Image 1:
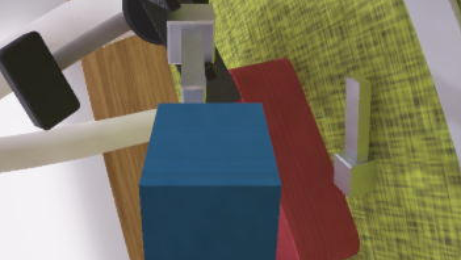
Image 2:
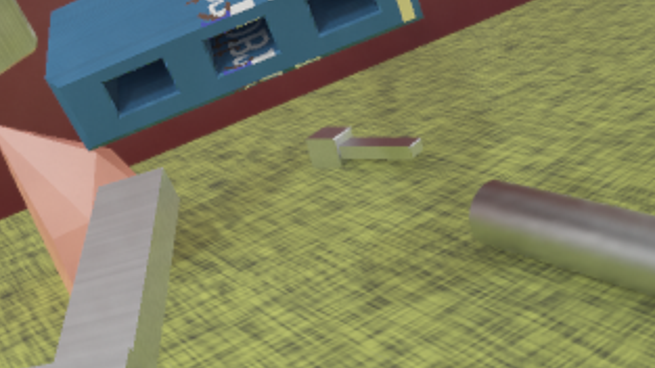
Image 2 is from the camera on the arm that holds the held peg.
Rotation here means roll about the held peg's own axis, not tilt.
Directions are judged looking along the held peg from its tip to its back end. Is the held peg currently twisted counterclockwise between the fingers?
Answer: No
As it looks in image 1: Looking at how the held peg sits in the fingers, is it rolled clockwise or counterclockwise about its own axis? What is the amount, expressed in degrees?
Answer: Clockwise, 27.2°
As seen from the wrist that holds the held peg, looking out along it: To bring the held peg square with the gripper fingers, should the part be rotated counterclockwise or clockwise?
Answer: Clockwise
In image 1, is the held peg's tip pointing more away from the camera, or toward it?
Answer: Toward
